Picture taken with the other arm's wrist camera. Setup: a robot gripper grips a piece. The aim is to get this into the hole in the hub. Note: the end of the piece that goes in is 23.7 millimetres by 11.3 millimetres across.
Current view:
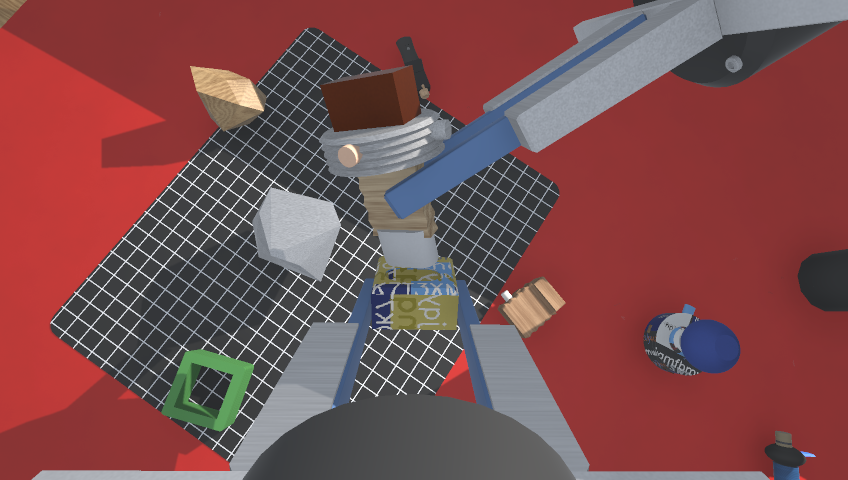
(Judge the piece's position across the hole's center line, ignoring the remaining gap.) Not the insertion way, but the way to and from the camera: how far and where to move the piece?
4.9 mm farther from the camera
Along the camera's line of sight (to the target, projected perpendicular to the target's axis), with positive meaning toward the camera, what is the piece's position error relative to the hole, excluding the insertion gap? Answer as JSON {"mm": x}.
{"mm": 4.9}
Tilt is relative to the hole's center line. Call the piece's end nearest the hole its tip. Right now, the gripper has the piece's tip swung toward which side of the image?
Right
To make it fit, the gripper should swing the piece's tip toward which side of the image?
Left
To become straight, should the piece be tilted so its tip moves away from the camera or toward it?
It should be tilted so its tip moves toward the camera.
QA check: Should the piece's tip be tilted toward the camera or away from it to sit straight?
The tip should be tilted 5.7° toward the camera.
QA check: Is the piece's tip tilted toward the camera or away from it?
The tip is tilted 5.7° away from the camera.
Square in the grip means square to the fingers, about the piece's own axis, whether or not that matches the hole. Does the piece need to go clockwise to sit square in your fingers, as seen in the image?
No
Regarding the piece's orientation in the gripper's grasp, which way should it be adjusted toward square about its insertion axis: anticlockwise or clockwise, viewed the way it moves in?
Anticlockwise
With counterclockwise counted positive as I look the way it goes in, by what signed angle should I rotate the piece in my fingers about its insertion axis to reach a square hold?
29.4°
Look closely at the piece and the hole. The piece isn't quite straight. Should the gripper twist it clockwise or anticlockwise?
anticlockwise
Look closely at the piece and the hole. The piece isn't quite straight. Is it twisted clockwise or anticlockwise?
clockwise
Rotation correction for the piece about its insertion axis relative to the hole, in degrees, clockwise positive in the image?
-24.8
